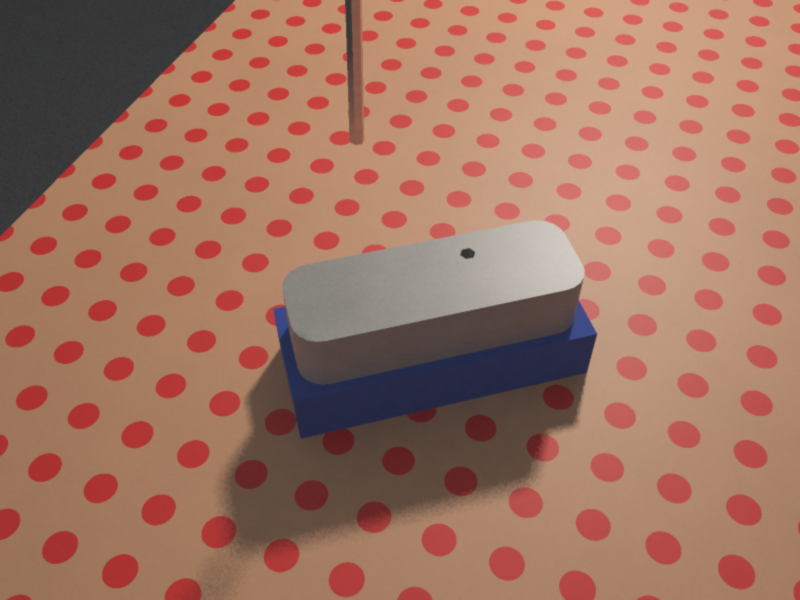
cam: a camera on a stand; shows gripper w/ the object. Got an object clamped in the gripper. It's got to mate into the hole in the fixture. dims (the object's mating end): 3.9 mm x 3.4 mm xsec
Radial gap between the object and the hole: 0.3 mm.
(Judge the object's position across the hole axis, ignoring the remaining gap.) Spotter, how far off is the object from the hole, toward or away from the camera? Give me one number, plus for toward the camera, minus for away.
-5 mm
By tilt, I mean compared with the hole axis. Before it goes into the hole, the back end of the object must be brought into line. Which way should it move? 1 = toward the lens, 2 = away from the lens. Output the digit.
1
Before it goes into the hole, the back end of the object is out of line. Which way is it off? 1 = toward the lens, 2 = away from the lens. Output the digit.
2
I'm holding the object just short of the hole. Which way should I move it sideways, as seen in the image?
Right.
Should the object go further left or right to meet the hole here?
right
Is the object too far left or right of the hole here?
left
